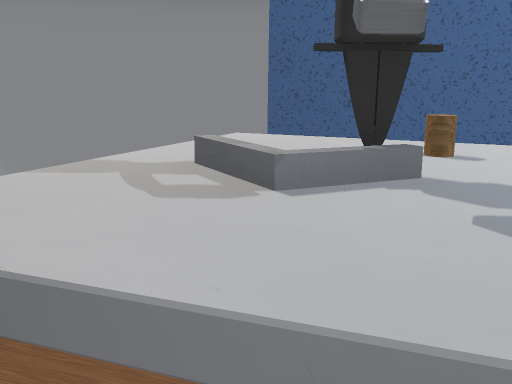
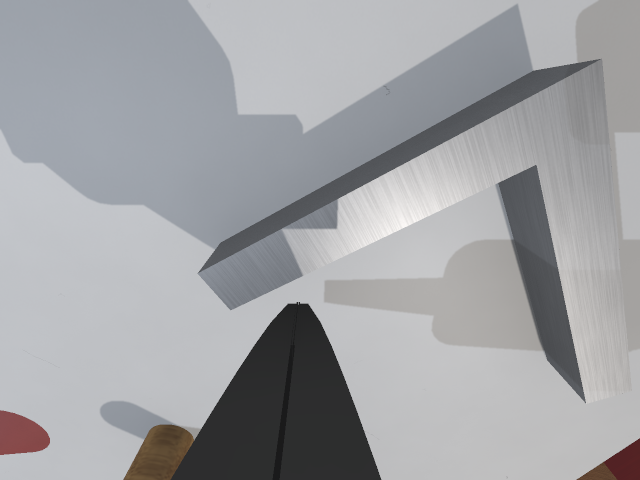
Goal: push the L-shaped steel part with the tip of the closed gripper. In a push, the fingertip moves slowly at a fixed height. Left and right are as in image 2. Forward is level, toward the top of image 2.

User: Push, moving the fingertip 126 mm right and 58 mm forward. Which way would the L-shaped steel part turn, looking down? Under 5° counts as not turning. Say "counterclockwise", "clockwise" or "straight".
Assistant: straight

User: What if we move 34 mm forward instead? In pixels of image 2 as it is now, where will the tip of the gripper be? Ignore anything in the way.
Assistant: (295, 248)

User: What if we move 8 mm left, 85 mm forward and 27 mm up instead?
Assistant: (245, 109)

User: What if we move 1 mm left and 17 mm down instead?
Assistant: (299, 291)

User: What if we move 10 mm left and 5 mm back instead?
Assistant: (278, 322)
